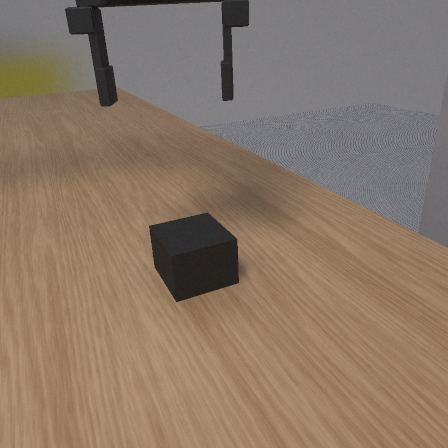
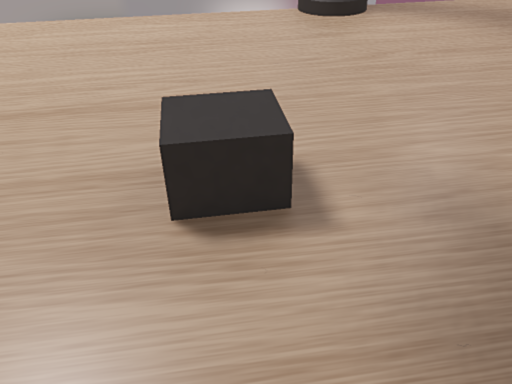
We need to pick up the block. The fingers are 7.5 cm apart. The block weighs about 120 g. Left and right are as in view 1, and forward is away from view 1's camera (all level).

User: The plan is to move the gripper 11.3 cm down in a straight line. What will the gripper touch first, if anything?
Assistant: The block
